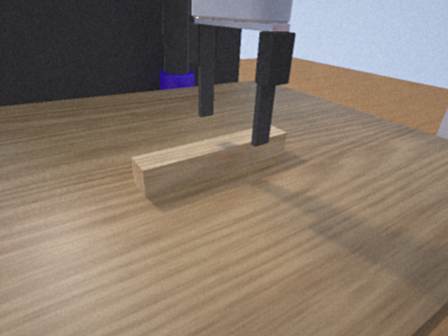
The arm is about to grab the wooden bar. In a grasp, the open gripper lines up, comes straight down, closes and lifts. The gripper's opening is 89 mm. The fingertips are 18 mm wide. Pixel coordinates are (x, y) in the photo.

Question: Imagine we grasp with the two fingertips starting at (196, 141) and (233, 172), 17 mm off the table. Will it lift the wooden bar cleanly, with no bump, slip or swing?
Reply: Yes.
